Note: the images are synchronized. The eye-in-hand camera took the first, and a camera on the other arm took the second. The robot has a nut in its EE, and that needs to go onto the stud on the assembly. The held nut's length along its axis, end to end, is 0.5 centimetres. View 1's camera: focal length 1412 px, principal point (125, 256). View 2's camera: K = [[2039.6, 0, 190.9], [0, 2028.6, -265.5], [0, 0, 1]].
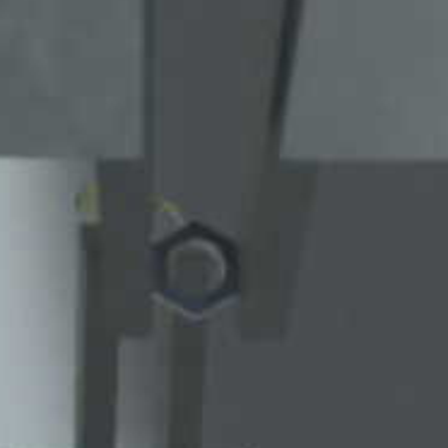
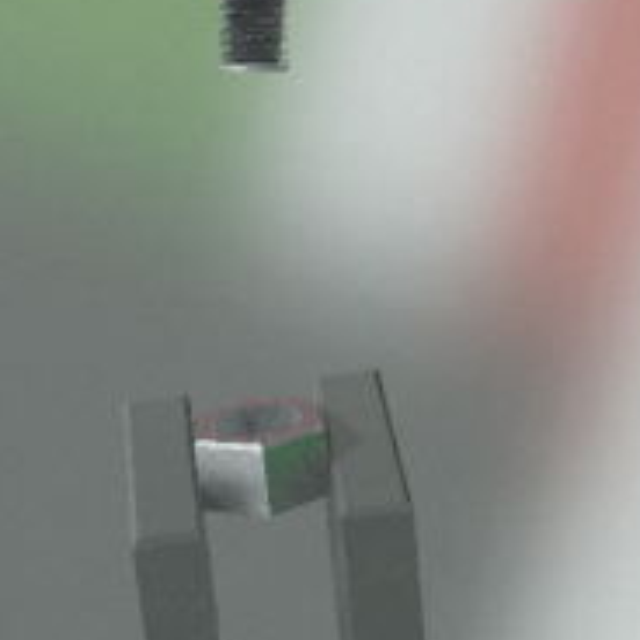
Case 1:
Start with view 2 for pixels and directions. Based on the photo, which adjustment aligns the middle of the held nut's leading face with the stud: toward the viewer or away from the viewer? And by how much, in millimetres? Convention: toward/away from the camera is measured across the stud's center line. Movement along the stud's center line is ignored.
Away, 3.5 mm
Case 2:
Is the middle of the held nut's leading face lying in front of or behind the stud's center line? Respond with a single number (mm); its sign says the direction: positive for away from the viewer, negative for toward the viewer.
-3.5
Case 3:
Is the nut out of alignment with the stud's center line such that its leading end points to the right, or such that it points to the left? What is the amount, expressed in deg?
Left, 6°
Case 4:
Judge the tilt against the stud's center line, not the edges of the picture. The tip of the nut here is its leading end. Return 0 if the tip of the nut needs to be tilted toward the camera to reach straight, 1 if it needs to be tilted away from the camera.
1
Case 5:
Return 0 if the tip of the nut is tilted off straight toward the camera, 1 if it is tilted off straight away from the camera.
0
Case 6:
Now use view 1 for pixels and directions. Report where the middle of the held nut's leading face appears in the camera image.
(194, 273)
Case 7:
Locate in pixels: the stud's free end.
(164, 231)
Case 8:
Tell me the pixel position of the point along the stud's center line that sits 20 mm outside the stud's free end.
(186, 240)
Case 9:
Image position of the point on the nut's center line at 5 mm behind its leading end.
(195, 268)
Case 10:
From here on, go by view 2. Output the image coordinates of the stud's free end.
(253, 71)
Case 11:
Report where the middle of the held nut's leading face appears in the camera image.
(257, 420)
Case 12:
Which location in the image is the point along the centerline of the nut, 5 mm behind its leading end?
(265, 486)
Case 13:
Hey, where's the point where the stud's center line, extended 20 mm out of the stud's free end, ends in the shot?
(255, 334)
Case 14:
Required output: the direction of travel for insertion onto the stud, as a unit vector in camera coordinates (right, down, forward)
[0.00, -0.98, 0.20]
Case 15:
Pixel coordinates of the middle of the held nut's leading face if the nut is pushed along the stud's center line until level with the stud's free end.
(255, 70)
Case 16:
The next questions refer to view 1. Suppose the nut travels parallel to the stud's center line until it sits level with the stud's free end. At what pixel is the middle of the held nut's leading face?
(164, 256)
